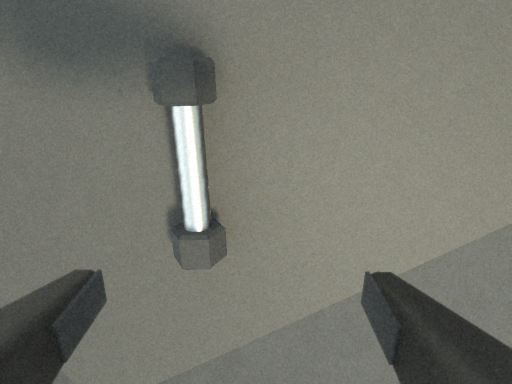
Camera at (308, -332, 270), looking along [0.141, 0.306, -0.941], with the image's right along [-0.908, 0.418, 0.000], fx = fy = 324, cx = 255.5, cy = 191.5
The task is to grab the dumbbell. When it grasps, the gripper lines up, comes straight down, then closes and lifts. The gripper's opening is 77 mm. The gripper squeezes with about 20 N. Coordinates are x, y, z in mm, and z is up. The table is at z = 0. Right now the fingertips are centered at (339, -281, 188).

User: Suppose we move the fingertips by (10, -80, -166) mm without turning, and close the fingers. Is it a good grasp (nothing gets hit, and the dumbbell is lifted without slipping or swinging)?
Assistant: No.

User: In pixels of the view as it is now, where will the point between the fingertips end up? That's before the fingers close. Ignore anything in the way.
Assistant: (186, 61)
